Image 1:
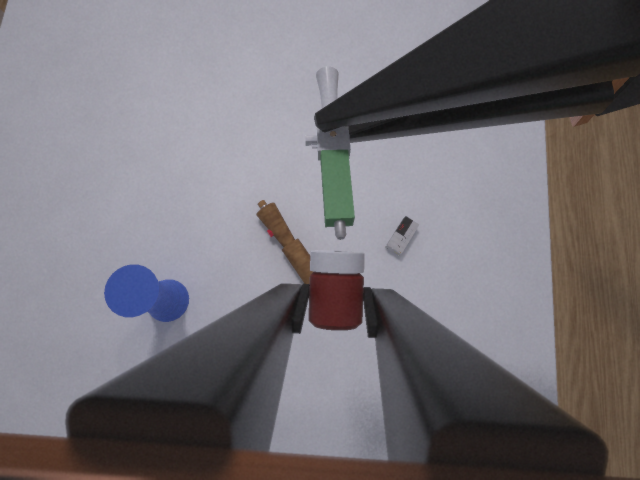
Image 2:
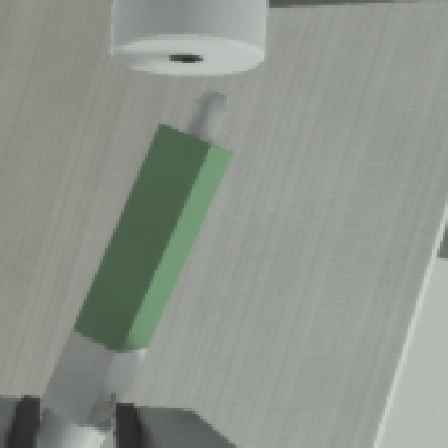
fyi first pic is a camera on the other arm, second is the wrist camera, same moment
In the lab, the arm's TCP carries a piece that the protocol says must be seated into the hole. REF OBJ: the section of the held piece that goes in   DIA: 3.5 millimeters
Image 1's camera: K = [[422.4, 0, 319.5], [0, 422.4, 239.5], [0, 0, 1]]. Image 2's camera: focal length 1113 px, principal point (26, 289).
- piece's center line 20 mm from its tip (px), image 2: (146, 256)
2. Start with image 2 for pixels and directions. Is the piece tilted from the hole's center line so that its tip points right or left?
right
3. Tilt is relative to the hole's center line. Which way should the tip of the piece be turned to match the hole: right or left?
Left
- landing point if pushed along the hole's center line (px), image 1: (340, 251)
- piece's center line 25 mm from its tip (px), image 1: (335, 169)
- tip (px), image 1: (341, 238)
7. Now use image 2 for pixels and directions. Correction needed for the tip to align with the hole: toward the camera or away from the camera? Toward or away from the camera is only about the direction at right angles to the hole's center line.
away
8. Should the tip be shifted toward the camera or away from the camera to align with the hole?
away
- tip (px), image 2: (217, 92)
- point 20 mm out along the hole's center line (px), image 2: (174, 234)
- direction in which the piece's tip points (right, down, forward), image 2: [0.37, -0.91, -0.20]
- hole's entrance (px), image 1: (337, 251)
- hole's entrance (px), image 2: (186, 58)
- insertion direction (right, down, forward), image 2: [0.07, -1.00, 0.03]
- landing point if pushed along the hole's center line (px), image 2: (219, 55)
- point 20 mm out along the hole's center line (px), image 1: (339, 189)
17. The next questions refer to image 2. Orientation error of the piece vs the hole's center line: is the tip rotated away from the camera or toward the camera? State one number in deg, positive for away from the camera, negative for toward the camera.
-11
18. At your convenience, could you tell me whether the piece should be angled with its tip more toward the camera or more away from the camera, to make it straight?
Away
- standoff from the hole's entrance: 4 mm
